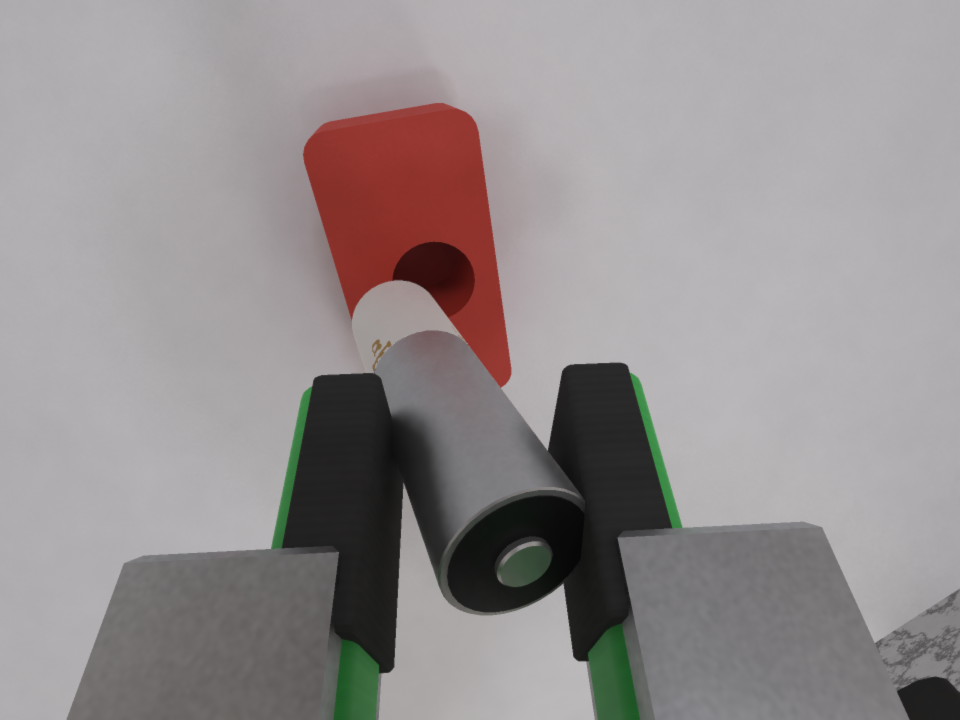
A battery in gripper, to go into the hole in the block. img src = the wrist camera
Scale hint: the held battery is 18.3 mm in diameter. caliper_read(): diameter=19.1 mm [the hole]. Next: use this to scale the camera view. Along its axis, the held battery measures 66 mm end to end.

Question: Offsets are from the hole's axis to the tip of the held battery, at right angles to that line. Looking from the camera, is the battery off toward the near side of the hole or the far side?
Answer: Far side
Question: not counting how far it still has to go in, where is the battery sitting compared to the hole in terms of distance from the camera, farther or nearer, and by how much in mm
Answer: farther, 2.0 mm
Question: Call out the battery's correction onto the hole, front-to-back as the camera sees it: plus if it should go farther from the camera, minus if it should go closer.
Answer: -2.0 mm
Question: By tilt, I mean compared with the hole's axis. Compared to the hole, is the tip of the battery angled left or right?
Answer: Left.
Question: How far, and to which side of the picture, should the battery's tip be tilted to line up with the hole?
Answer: 9° to the right
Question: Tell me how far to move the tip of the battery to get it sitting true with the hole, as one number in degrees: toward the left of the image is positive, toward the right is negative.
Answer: -9°
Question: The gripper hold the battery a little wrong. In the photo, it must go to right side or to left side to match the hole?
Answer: Right side
